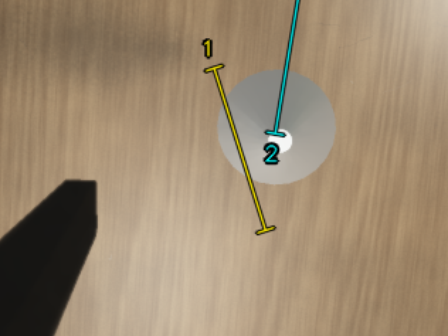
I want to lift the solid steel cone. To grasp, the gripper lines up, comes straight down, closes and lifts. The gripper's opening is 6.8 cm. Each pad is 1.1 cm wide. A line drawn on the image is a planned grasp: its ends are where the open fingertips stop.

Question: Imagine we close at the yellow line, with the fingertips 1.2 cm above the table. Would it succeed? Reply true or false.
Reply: false
